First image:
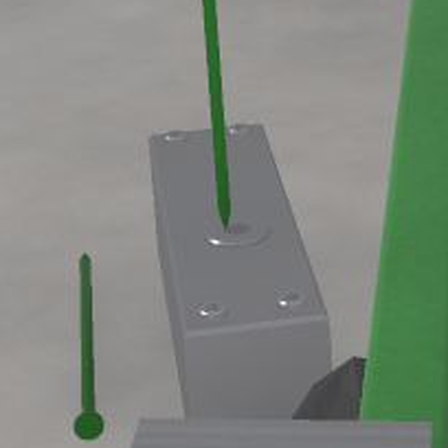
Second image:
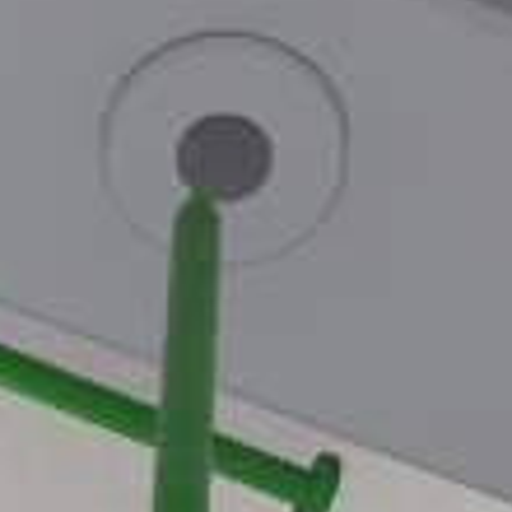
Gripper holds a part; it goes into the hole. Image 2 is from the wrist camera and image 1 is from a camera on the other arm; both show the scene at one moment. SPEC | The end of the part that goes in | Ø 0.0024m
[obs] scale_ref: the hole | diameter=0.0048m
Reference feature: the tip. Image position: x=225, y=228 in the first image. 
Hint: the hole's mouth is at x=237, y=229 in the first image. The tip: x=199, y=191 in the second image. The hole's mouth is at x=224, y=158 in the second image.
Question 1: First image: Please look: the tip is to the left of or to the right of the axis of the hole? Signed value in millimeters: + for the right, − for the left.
-2.1

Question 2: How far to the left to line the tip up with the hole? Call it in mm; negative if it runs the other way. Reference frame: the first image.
-2.1
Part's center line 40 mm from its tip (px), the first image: x=210, y=24
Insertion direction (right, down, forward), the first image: [0.03, 0.96, 0.29]
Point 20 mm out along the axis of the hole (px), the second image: x=215, y=357
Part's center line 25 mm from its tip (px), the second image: x=183, y=452
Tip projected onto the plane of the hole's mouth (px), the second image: x=199, y=189
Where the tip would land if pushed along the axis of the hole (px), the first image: x=225, y=229
